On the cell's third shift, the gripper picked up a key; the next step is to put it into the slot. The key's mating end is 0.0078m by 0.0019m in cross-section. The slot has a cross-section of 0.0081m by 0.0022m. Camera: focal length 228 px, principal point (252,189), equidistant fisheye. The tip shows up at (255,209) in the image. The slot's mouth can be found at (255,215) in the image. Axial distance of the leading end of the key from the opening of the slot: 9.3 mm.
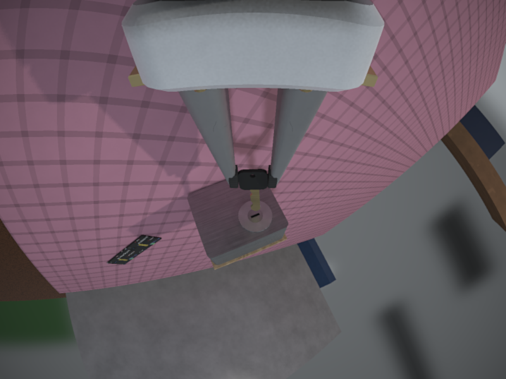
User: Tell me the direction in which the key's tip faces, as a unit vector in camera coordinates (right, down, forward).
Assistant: [0.06, 0.58, 0.82]
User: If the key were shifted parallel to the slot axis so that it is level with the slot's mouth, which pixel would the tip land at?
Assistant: (255,214)
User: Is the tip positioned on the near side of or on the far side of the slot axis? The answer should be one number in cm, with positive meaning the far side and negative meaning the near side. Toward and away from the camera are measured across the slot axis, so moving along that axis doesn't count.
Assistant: 0.14
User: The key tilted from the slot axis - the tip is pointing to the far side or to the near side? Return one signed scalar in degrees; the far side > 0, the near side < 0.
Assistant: -7
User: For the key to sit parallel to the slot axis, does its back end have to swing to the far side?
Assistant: no
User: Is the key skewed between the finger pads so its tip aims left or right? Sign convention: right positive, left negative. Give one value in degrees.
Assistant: 3
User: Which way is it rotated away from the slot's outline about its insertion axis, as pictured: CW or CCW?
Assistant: CW
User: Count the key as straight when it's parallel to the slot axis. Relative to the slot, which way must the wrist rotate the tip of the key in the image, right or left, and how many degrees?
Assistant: Left, 3 degrees
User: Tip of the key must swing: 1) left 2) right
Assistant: 1
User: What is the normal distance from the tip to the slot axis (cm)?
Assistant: 0.14
